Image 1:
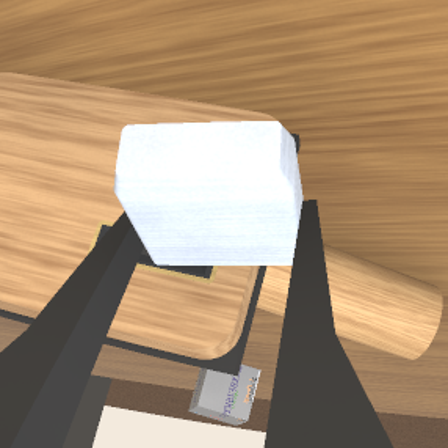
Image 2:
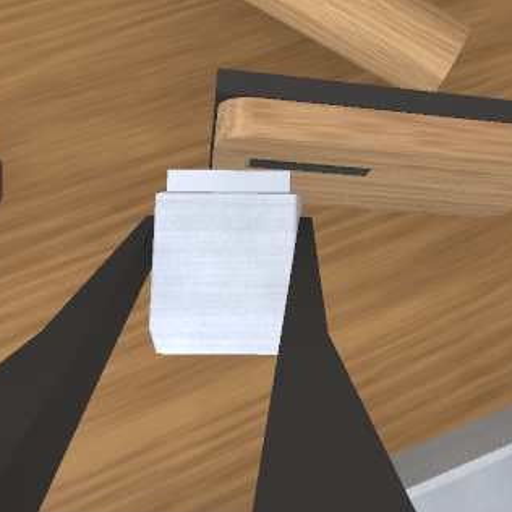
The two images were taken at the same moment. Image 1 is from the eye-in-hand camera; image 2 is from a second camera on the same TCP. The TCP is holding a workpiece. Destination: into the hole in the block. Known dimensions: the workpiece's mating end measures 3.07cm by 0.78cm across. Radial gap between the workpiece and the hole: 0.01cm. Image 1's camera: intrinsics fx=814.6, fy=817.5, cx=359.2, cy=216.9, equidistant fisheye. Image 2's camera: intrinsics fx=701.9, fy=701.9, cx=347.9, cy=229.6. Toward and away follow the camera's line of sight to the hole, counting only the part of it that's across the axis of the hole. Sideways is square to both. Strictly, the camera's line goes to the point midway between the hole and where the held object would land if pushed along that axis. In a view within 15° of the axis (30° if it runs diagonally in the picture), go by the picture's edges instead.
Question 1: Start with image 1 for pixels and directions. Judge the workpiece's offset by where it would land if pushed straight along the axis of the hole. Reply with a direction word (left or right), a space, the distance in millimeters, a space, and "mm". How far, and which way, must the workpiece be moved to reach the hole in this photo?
left 17.4 mm

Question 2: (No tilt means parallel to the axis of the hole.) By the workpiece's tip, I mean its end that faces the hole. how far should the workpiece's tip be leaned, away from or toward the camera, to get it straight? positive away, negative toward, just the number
+2°

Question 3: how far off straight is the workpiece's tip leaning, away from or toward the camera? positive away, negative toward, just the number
-2°

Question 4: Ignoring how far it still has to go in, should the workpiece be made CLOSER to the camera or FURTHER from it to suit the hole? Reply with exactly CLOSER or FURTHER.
FURTHER

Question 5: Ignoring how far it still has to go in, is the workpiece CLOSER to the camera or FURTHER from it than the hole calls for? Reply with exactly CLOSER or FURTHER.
CLOSER

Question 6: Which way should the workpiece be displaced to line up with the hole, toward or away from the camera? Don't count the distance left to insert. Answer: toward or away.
away

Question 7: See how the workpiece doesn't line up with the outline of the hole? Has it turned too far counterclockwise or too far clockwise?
counterclockwise

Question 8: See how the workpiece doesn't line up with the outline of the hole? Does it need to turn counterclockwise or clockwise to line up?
clockwise
